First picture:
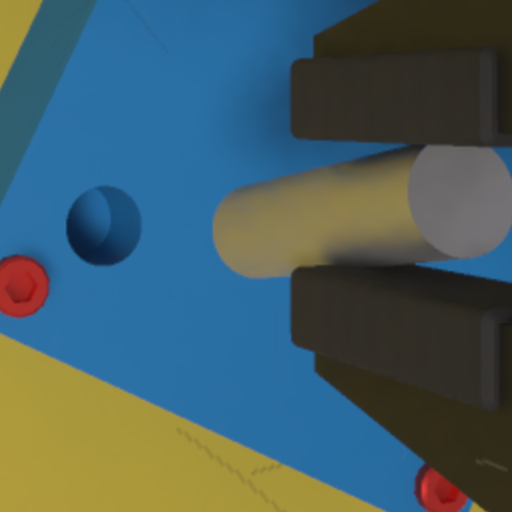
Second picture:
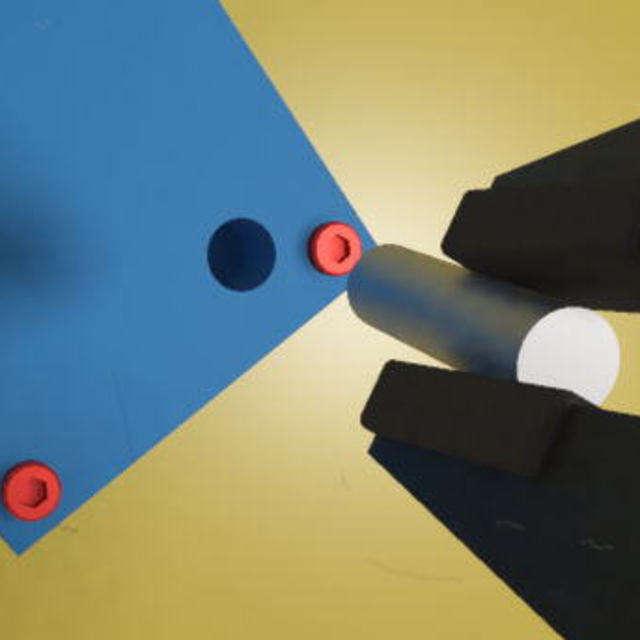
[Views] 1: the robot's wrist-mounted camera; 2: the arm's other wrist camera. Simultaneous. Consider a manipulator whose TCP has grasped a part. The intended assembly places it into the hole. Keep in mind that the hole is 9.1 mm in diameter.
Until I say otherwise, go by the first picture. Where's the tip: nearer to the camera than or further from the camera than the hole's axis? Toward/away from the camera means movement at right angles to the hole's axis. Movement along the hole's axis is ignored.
Nearer
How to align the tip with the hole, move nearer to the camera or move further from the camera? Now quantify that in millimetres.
Further, 0.6 mm
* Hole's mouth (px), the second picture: (241, 254)
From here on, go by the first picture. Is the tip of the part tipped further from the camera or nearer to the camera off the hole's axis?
Further
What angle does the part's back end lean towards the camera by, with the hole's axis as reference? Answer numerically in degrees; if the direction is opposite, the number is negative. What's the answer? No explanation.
2
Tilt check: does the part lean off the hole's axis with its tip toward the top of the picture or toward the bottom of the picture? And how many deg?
Down, 9°
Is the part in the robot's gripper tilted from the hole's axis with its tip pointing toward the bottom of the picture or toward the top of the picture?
Down
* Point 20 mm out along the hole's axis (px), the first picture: (170, 241)
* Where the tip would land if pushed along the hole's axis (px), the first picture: (103, 202)
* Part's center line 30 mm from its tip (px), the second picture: (556, 358)
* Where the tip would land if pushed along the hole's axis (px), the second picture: (232, 274)
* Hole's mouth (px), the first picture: (104, 226)
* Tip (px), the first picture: (255, 231)
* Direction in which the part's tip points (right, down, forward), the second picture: [-0.27, -0.12, 0.96]
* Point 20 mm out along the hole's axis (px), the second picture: (310, 257)
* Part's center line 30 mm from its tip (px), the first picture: (448, 198)
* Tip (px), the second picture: (386, 286)
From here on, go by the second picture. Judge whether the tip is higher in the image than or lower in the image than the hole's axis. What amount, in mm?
Lower, 2.4 mm
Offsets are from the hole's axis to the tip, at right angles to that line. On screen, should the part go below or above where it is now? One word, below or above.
above
